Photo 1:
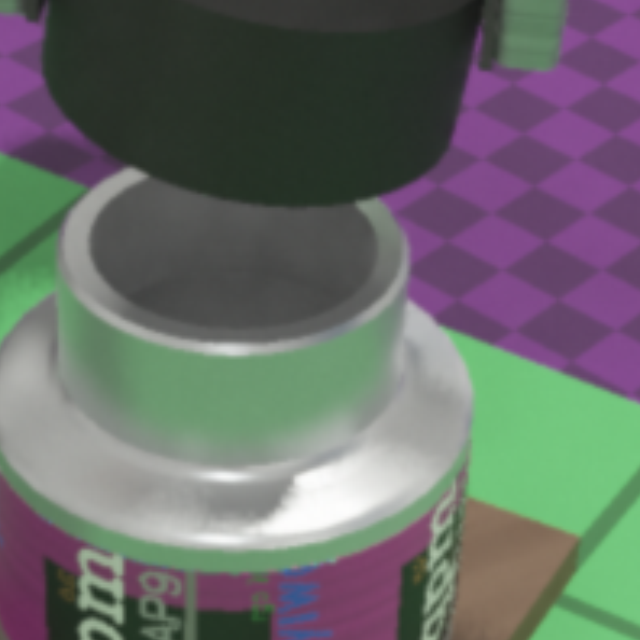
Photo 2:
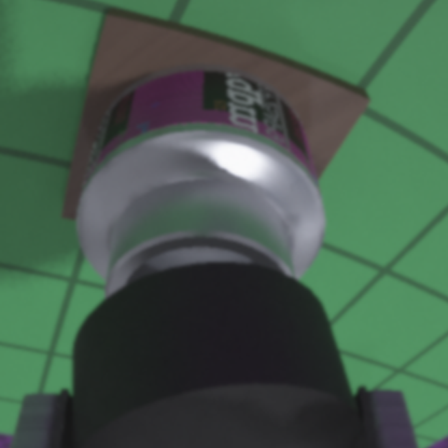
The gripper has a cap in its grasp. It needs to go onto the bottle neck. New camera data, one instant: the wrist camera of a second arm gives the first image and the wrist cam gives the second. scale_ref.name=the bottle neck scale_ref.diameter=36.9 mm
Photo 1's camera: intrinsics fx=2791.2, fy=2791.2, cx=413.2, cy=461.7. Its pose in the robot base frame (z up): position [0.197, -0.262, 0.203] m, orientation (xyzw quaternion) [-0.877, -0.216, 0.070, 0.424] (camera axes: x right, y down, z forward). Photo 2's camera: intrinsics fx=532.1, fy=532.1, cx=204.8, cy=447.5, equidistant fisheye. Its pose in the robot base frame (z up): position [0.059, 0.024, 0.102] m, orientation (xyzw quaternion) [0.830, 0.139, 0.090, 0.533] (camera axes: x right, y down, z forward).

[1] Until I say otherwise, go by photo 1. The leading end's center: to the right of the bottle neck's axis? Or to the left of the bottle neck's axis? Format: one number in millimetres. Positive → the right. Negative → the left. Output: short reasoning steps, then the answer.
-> Leading end at [250, 87], bottle neck at [233, 242]
Gap along the axis ≈ 15.4 mm
Pushed straight on, it lands at [246, 212]
Its miss has a component of 12.2 px to the right
Scale that way ≈ 9.54 px/mm
Offset = 12.2 / 9.54 = 1.3 mm
=> 1.3
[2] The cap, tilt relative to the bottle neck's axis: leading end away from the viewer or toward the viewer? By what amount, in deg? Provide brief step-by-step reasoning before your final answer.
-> Leading end at [250, 87]
10 mm back along its center line: [266, 3]
If it were straight, that would be at [252, 1]
The difference has a component of 0.3 px toward the viewer
At about 5.06 px/mm, that's 0.3 / 5.06 = 0.1 mm
Its rear end leans asin(0.1 / 10) = 1° that way, so its leading end points away from the viewer
=> 1° away
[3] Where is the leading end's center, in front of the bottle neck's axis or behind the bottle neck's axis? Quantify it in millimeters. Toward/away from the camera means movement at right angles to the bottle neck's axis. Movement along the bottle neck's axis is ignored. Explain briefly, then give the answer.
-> Photo 1: leading end at [250, 87], bottle neck at [233, 242]
Photo 2: leading end at [202, 352], bottle neck at [200, 303]
Let g be the gap along the axis, d the offset away from photo 1's camera, and s the offset to the right in photo 1
s ≈ 1.3 mm
In photo 1 it looks 15.9 mm out along the axis: 0.82 g + 0.57 d = 15.9
In photo 2 it looks 8.1 mm out along the axis: 0.77 g - 0.63 d - 0.11 s = 8.1
Solving: g = 15.4 mm, d = 5.7 mm
=> 5.7 mm behind
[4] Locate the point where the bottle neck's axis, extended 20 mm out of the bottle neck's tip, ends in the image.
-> [237, 77]
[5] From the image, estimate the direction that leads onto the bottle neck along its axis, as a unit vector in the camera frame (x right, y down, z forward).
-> [-0.06, 0.77, 0.63]
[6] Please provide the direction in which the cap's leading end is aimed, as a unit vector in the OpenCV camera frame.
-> [-0.19, 0.76, 0.62]
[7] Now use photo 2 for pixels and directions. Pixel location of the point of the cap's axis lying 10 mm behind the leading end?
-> [210, 404]
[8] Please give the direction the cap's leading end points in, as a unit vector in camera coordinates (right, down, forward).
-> [-0.14, -0.90, 0.42]
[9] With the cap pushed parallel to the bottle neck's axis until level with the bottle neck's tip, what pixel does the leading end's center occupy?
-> [202, 283]
